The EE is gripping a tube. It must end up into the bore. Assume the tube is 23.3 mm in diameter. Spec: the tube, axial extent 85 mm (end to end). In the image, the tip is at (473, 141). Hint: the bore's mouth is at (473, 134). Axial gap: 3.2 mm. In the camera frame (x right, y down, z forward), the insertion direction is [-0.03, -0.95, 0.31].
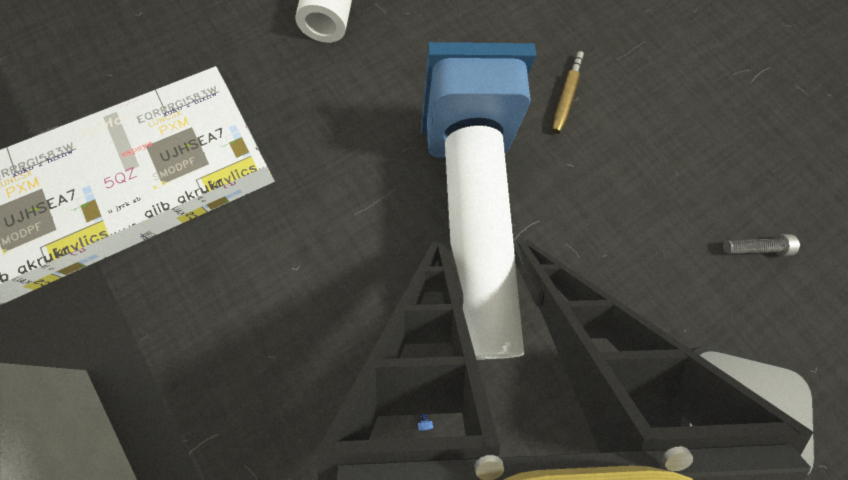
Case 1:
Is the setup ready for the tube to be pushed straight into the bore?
Yes. It's lined up and straight, so push it straight in.
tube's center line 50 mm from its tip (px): (482, 260)
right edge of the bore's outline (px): (503, 131)
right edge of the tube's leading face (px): (502, 138)
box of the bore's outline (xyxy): [443, 117, 503, 149]
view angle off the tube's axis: 60°
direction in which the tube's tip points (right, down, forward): [-0.04, -0.95, 0.31]
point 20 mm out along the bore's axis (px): (476, 179)
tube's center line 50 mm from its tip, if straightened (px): (482, 260)
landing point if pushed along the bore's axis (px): (473, 134)
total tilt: 0°
